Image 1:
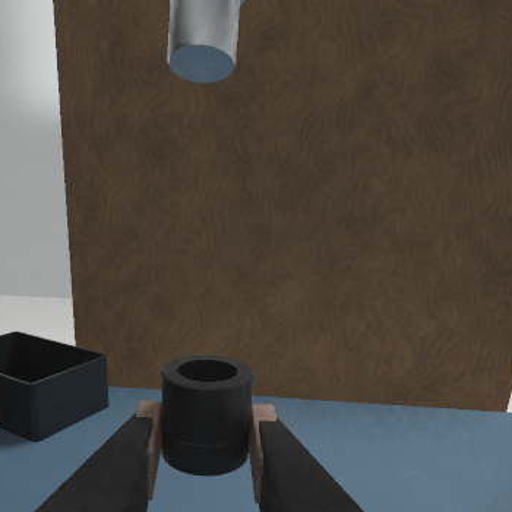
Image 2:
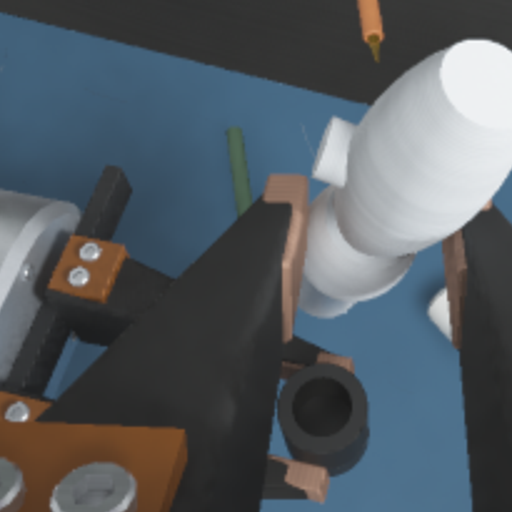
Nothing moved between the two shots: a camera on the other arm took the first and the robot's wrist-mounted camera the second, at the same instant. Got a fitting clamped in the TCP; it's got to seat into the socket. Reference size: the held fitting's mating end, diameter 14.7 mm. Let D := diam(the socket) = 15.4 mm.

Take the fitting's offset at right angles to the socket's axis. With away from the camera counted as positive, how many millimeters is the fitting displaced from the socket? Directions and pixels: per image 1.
3 mm
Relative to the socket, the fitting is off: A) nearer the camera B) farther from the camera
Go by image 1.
B
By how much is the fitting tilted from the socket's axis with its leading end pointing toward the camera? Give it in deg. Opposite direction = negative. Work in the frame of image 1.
20
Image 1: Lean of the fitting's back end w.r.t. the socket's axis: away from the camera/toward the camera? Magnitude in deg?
away, 20°
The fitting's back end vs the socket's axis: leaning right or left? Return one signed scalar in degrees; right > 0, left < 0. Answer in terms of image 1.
2
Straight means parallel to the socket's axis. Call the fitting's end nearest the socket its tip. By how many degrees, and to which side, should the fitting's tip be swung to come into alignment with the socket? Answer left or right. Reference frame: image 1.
2 degrees, right
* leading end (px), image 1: (201, 64)
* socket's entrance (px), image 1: (207, 370)
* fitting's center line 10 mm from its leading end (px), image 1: (204, 17)
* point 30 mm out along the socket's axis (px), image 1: (210, 250)
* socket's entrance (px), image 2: (322, 406)
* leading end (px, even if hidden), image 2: (322, 280)
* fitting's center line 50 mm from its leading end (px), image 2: (415, 170)
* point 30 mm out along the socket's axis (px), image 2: (314, 364)
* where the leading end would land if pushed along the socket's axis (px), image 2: (337, 397)
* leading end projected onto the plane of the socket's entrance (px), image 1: (195, 365)
